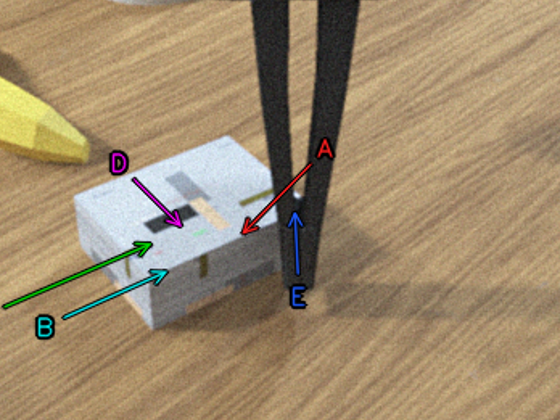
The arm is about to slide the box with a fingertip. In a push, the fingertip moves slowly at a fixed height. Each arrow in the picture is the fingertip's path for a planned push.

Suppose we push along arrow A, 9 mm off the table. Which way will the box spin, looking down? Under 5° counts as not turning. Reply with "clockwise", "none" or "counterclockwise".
clockwise
